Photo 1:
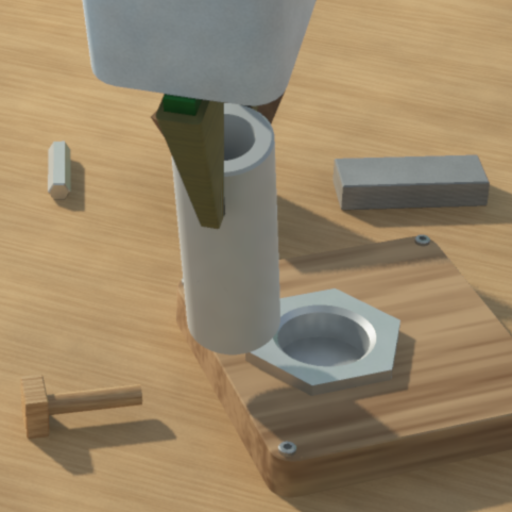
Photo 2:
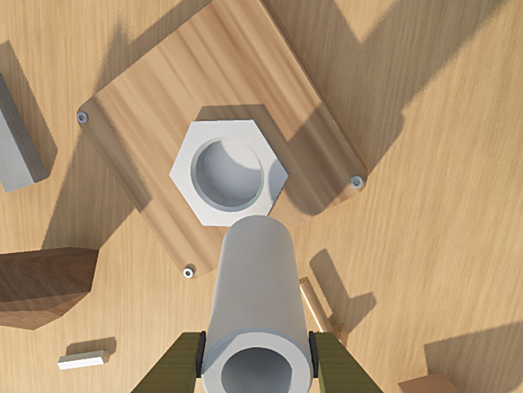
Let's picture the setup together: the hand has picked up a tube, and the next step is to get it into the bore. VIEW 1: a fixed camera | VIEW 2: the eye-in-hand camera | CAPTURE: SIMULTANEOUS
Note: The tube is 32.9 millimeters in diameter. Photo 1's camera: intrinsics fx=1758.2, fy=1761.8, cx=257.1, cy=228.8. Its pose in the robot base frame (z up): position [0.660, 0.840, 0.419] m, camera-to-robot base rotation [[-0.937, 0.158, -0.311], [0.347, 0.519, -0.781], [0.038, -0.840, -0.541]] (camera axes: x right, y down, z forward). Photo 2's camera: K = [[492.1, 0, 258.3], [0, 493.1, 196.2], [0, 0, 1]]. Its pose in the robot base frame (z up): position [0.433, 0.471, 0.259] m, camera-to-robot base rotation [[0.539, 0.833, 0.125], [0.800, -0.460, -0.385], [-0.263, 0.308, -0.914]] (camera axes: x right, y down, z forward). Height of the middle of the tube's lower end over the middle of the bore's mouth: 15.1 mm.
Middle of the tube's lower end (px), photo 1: [233, 318]
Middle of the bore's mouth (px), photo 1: [324, 334]
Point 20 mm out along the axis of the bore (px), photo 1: [327, 289]
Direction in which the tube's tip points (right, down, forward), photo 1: [0.03, 0.67, 0.74]
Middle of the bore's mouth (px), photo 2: [226, 175]
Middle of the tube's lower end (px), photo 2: [257, 248]
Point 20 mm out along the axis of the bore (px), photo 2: [212, 187]
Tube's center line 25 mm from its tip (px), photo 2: [257, 273]
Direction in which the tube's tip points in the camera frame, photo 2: [0.00, -0.32, 0.95]
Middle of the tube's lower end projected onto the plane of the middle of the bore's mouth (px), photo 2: [265, 235]
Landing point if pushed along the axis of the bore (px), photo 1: [232, 352]
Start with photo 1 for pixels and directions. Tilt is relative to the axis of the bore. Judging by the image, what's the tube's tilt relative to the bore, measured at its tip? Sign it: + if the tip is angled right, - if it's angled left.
3.3°
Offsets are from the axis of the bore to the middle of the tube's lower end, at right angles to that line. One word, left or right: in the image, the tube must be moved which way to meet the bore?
right
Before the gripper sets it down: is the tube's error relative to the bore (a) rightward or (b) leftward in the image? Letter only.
b
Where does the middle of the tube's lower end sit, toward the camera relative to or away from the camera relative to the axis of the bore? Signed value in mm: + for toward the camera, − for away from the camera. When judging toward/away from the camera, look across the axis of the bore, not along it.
13.6
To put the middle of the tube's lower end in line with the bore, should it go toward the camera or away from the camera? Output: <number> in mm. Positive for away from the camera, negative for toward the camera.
13.6
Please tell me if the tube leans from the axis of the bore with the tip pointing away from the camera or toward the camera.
Away
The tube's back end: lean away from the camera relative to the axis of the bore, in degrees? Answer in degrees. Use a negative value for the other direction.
-14.9
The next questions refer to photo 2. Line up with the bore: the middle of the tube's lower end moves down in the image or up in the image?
Up
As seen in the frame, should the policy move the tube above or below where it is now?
Above
